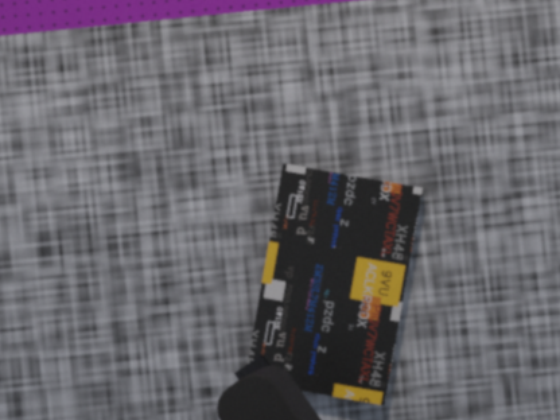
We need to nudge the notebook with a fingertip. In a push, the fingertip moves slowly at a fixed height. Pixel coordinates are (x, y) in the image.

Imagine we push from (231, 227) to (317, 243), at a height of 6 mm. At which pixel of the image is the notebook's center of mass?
(334, 284)

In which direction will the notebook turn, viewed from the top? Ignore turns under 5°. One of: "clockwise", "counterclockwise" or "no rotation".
clockwise
